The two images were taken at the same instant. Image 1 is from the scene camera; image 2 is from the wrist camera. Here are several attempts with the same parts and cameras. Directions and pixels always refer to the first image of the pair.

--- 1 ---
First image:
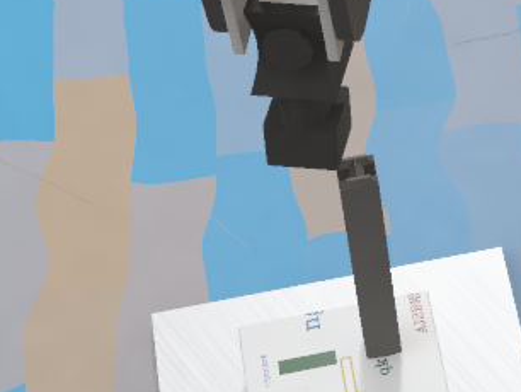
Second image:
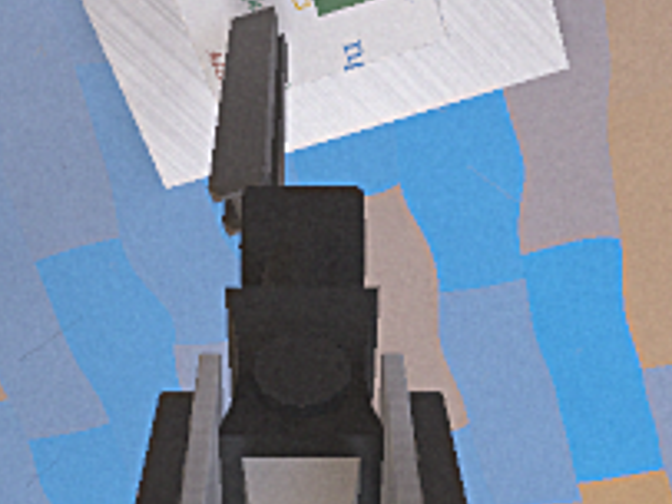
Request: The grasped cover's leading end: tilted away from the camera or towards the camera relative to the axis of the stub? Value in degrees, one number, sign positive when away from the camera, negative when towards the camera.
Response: -10
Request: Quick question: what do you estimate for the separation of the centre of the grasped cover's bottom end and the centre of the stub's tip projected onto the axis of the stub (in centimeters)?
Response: 1.1

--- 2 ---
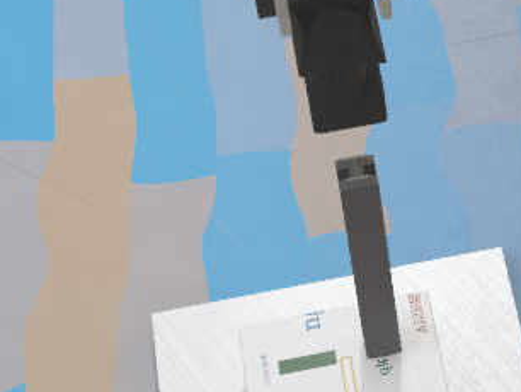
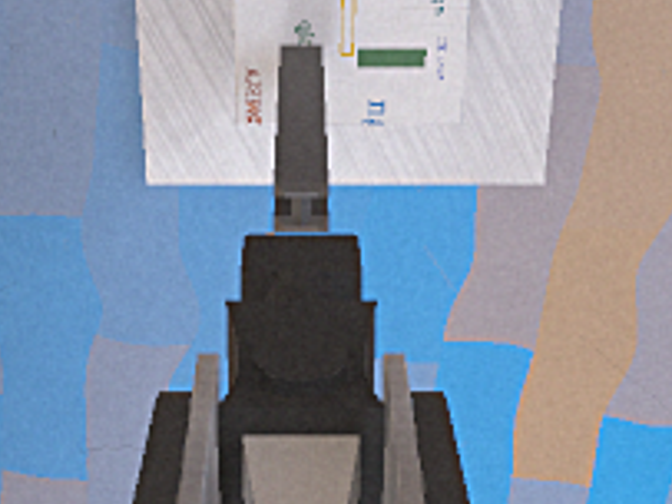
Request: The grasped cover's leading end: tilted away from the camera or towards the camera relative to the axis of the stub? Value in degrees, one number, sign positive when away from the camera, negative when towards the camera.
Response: 0
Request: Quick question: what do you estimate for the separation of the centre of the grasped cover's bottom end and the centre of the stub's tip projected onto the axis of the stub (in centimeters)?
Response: 2.0

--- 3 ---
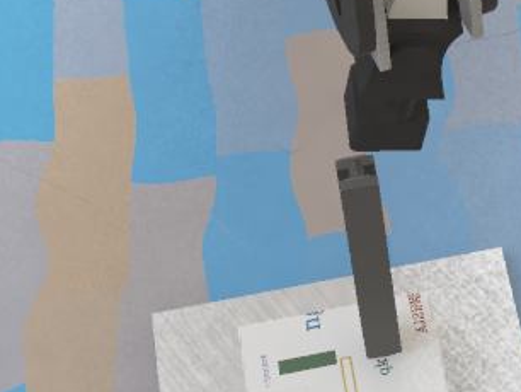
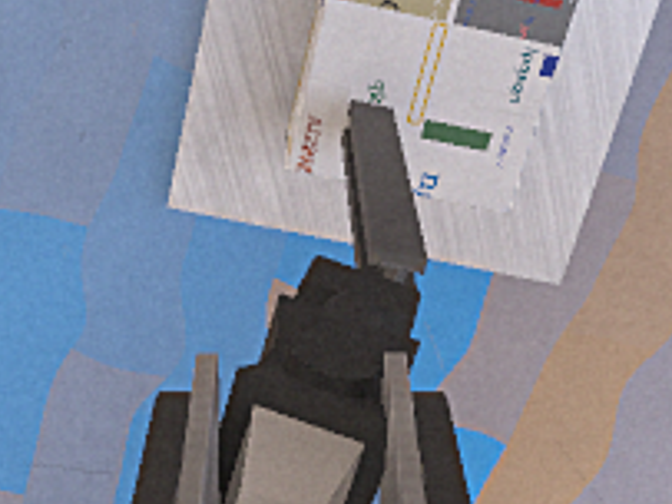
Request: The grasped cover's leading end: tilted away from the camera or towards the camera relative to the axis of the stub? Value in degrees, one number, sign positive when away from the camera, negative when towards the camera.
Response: +4
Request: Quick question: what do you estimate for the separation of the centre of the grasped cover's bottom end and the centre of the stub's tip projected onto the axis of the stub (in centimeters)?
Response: 1.2

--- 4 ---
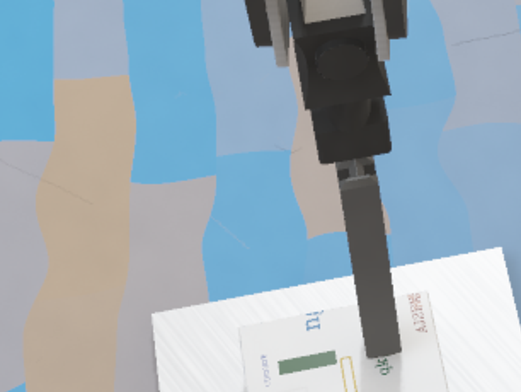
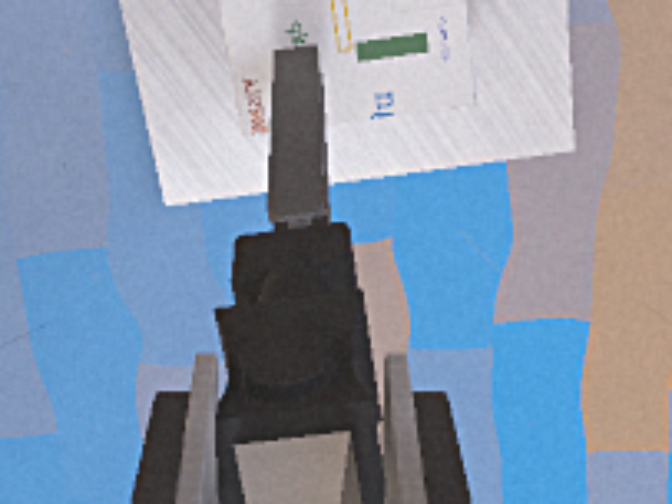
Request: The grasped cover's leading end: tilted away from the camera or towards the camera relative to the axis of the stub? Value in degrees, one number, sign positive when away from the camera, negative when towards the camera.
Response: 0
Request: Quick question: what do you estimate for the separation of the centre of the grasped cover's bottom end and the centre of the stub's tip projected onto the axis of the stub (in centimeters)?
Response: 1.1
